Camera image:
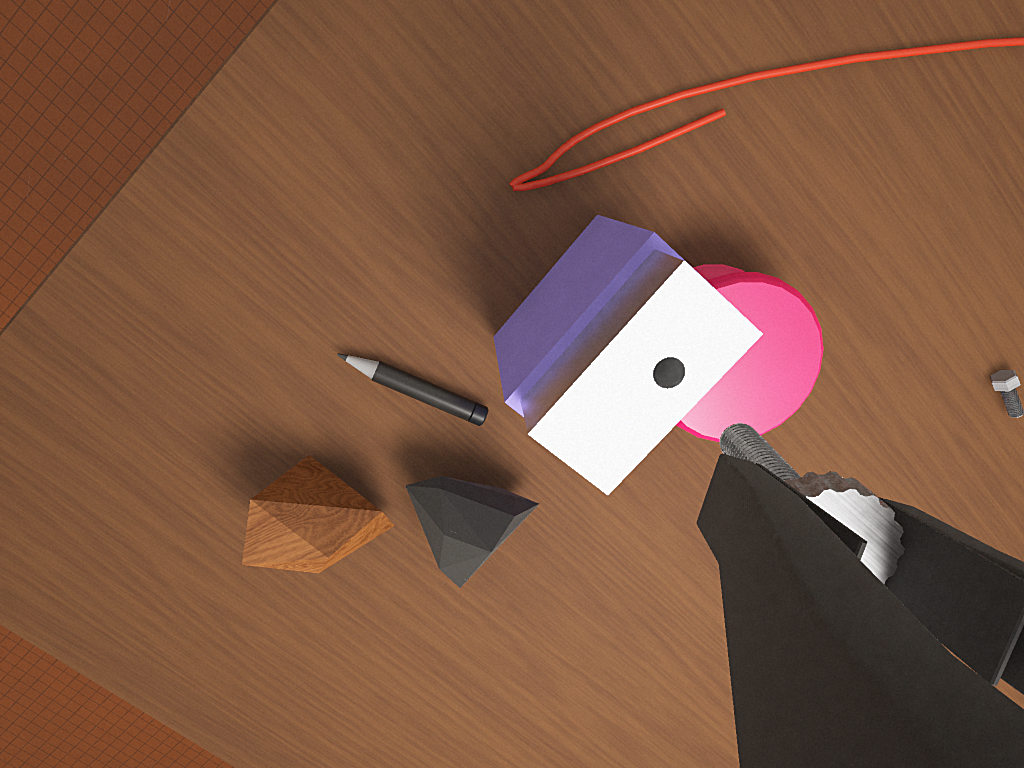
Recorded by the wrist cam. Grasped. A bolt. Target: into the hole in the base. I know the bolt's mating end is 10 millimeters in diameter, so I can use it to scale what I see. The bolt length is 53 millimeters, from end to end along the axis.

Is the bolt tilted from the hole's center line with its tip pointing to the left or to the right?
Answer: right
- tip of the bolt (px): (738, 440)
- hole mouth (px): (669, 372)
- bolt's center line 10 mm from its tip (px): (751, 455)
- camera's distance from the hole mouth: 22.1 cm
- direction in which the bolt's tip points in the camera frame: [0.04, -0.28, 0.96]
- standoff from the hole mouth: 57.5 mm
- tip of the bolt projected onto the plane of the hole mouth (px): (669, 372)
